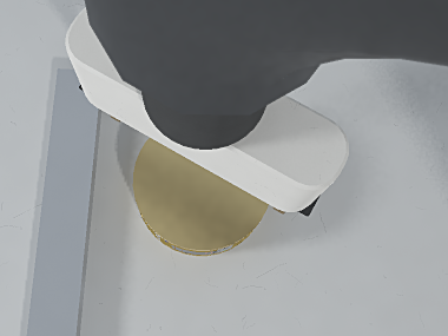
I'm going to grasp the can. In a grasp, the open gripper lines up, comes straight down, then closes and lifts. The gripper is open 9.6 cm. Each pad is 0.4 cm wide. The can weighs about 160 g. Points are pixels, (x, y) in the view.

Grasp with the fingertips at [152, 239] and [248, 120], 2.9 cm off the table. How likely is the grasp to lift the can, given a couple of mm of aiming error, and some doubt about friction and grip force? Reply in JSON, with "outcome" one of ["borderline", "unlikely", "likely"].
{"outcome": "likely"}
